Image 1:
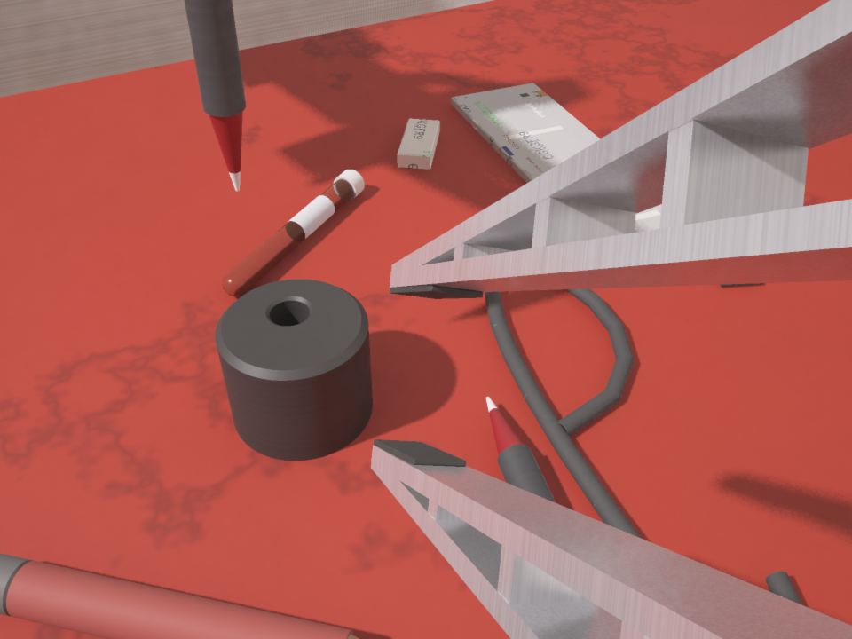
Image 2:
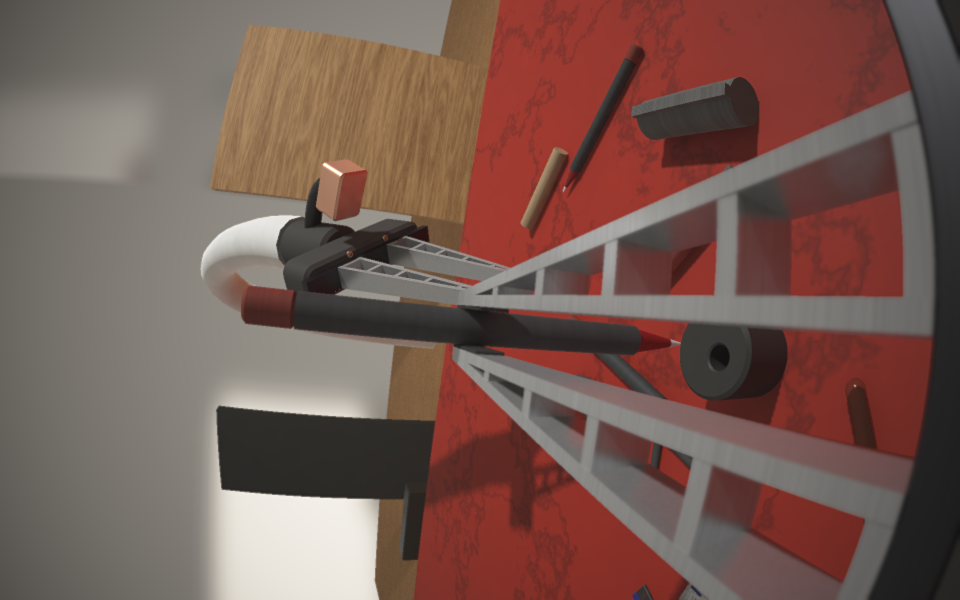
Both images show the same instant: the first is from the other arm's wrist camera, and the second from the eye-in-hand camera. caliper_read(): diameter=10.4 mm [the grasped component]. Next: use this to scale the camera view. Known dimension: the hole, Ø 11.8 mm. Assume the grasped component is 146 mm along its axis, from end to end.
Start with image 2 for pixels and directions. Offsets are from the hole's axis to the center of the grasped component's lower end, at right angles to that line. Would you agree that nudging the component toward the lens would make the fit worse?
Yes
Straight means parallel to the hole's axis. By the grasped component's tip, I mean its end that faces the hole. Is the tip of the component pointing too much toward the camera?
Yes
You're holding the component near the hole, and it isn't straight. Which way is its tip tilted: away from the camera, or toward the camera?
toward
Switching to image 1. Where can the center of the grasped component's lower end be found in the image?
(237, 190)
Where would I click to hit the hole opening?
(289, 310)
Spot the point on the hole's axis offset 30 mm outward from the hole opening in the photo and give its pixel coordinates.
(277, 225)
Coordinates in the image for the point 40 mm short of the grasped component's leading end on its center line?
(214, 43)
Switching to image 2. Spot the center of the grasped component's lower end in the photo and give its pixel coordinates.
(679, 343)
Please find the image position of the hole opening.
(718, 357)
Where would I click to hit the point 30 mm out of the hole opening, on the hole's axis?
(674, 356)
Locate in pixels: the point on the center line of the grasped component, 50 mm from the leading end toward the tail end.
(568, 335)
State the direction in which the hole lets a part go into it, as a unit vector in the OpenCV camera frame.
[0.93, 0.10, 0.35]
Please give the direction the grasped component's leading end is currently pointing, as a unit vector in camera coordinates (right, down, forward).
[0.94, 0.10, 0.32]
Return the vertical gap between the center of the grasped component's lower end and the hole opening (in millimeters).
38 mm
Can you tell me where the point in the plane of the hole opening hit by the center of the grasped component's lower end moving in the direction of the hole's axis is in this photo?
(736, 347)
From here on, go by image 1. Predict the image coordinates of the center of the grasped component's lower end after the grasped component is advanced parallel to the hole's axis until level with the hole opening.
(256, 300)
